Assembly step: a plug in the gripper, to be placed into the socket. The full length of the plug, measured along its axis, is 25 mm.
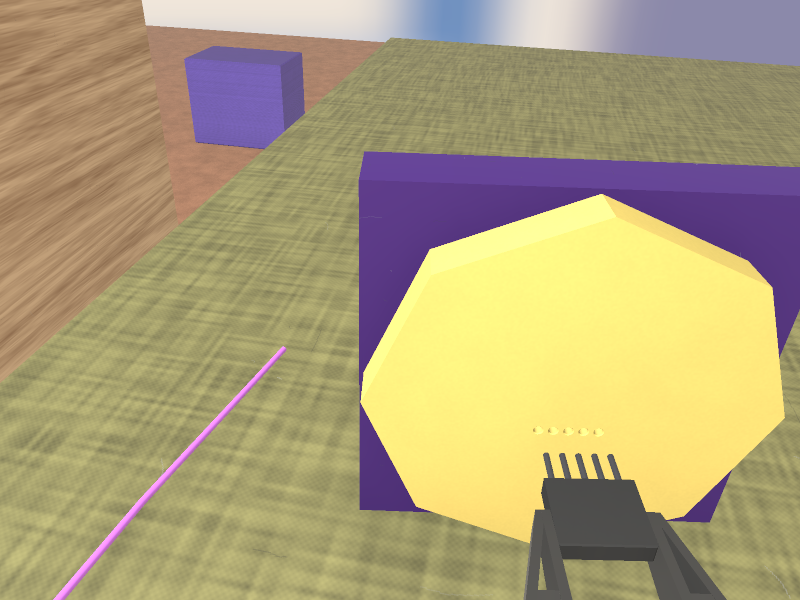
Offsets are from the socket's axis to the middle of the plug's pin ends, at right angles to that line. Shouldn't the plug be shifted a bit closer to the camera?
No

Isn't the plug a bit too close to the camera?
Yes

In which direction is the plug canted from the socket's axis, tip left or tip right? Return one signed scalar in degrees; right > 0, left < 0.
0

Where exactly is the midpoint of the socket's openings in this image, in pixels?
[568, 431]

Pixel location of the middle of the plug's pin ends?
[578, 455]

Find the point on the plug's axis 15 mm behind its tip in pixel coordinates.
[594, 511]

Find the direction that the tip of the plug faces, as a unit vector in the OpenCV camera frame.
[0.02, -0.52, 0.85]

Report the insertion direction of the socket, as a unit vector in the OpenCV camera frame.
[0.02, -0.52, 0.85]

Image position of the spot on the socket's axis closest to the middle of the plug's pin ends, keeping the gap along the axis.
[576, 460]

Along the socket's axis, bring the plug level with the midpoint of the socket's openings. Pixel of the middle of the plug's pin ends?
[569, 426]
